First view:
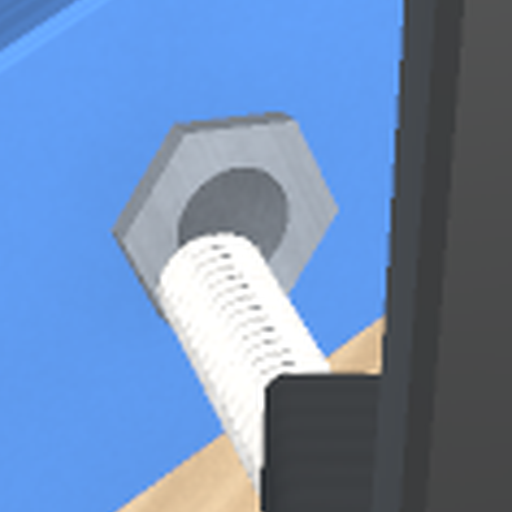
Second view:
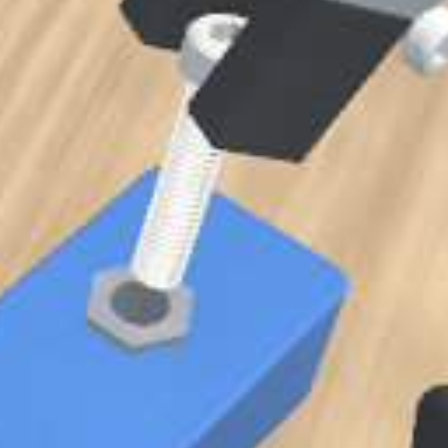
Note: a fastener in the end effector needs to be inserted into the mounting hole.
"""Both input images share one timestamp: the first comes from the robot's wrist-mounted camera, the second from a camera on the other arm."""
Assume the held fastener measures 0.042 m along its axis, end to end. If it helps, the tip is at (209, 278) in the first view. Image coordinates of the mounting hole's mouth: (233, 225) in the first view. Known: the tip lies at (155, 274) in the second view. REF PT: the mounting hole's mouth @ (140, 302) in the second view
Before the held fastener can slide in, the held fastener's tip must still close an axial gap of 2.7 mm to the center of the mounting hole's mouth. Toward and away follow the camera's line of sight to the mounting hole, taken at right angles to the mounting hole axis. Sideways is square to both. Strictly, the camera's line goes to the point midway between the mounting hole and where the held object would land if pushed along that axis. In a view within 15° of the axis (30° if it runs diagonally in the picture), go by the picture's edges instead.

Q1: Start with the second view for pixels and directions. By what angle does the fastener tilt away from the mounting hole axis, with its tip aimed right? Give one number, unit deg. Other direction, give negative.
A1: -4
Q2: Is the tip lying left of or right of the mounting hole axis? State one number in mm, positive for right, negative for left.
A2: 1.3
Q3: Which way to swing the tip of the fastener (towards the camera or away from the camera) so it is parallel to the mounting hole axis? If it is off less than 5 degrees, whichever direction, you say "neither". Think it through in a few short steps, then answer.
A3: If it were straight, the fastener would be seen about 42° from end-on
It's seen about 53° from end-on
Its rear end leans 53 - 42 = 11° away from the camera, so its tip points towards the camera
Answer: away
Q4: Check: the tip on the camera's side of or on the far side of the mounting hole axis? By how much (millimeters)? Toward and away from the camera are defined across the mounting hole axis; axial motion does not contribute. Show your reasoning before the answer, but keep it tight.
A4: The second view: tip at (155, 274), mounting hole at (140, 302)
The first view: tip at (209, 278), mounting hole at (233, 225)
Let g be the gap along the axis, d the offset away from the second view's camera, and s the offset to the right in the second view
s ≈ 1.3 mm
In the second view it looks 4.7 mm out along the axis: 0.66 g + 0.75 d = 4.7
In the first view it looks 4.0 mm across the axis (down is positive): 0.99 d + 0.16 s = 4.0
Solving: g = 2.8 mm, d = 3.8 mm
Answer: 3.8 mm to the far side
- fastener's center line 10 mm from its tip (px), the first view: (255, 359)
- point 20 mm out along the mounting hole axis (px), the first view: (382, 347)
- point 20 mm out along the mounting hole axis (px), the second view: (160, 211)
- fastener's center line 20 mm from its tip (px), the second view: (190, 166)
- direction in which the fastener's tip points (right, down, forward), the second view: [-0.16, 0.70, 0.70]
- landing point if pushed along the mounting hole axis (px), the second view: (152, 286)
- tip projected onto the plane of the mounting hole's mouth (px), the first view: (192, 263)
